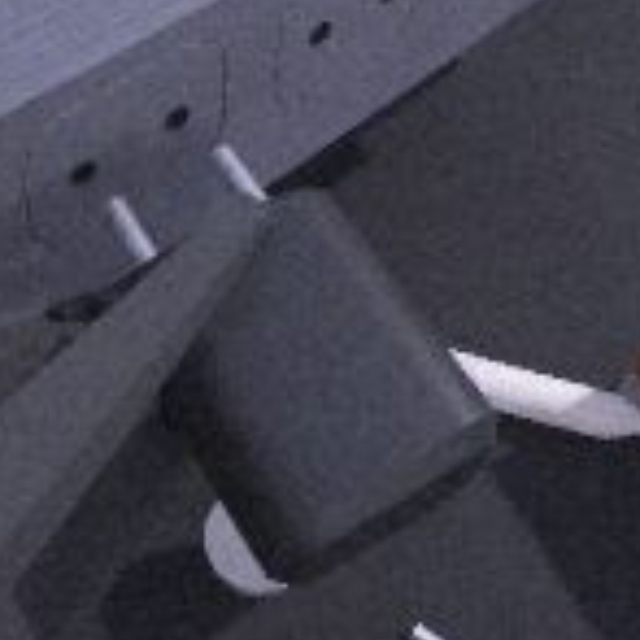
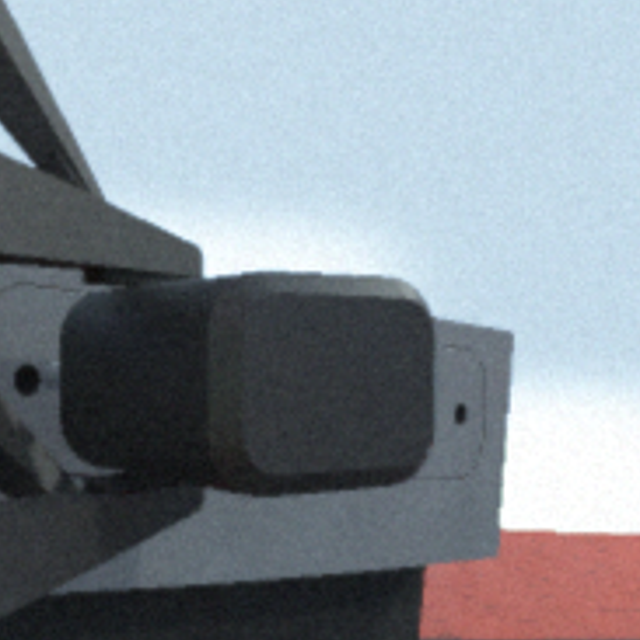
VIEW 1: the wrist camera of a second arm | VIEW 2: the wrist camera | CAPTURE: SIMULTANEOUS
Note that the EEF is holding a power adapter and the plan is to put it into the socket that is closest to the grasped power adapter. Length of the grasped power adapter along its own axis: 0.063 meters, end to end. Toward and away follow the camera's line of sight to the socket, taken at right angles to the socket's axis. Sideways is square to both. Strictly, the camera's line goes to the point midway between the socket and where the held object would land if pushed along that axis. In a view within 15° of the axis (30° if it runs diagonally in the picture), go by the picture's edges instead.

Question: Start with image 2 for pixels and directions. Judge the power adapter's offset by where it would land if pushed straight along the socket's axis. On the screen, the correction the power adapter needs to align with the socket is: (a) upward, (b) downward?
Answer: (b) downward

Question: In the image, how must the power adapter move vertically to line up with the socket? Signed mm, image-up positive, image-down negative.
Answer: -1 mm

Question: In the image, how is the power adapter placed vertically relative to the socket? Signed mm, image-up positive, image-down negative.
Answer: +1 mm

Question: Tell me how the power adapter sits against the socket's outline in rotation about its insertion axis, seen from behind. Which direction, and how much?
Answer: Counterclockwise, 4.8 degrees

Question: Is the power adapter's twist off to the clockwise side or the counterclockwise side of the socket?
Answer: counterclockwise

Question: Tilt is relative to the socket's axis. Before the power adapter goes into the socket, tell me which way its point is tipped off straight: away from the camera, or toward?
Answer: Away
